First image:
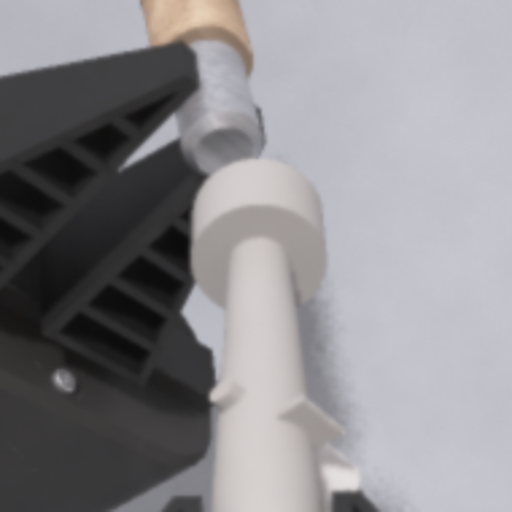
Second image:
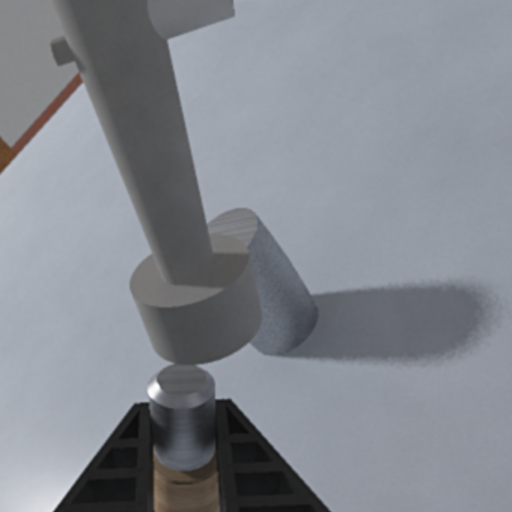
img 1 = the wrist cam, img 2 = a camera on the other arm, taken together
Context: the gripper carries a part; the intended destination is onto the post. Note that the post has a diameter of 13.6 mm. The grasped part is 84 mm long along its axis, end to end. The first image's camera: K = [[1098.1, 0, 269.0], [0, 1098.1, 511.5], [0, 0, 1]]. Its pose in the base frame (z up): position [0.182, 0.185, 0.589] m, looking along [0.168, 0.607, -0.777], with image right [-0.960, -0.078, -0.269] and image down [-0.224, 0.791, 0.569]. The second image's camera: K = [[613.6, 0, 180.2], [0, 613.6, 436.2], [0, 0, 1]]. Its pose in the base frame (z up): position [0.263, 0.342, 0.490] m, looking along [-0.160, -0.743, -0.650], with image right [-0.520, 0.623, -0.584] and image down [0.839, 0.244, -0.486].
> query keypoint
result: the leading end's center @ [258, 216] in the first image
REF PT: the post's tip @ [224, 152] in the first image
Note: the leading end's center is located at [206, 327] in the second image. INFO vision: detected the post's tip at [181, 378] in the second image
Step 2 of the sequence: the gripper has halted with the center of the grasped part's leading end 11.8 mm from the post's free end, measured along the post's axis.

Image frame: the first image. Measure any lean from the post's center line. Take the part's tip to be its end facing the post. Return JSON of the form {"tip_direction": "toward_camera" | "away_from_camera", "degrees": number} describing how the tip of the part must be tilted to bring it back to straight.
{"tip_direction": "toward_camera", "degrees": 11.6}
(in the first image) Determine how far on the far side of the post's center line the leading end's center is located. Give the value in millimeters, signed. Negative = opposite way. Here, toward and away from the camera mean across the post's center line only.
4.1
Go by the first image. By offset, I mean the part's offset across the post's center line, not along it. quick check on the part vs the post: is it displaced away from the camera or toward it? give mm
away from the camera, 4.1 mm
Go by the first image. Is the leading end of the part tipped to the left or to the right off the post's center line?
Right
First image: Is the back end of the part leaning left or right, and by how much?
Left, 6.8°
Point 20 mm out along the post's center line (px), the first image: [244, 238]
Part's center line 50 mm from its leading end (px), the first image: [264, 430]
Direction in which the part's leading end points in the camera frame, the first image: [-0.03, -0.75, 0.66]
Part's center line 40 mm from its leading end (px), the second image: [137, 102]
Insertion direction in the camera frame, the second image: [0.04, 0.69, 0.72]
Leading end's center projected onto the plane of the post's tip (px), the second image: [206, 376]
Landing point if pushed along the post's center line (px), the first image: [245, 166]
